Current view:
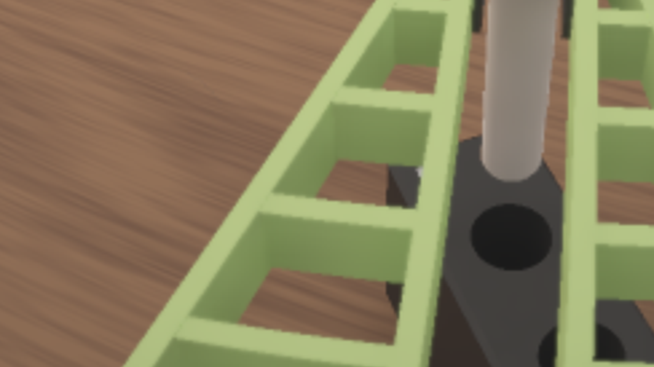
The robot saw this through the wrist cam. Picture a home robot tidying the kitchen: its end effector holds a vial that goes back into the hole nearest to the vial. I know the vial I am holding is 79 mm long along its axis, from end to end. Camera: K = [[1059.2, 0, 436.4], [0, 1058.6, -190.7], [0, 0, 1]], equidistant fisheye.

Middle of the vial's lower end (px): [511, 160]
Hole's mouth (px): [511, 236]
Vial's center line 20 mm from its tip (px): [517, 75]
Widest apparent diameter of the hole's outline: 82 px
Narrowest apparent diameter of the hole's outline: 66 px
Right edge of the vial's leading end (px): [537, 163]
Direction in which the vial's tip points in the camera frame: [0.00, 0.84, 0.55]
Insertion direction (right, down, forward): [-0.04, 0.83, 0.55]
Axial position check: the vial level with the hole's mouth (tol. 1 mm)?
No
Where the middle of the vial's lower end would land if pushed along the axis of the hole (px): [505, 198]
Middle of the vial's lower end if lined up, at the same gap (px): [517, 198]
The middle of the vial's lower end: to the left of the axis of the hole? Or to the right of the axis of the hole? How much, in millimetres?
2 mm left
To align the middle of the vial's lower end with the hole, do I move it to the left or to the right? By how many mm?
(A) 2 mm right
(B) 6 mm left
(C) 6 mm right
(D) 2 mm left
A
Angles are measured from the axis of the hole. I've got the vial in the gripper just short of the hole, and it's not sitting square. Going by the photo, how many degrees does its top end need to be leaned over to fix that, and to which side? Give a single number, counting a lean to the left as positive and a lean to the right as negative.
-2°
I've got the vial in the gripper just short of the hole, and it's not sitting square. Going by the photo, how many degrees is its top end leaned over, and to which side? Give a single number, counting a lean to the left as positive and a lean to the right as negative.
2°
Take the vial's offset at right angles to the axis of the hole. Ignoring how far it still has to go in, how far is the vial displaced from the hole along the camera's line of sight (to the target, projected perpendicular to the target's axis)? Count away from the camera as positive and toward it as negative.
+7 mm
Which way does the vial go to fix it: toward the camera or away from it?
Toward the camera, 7 mm.
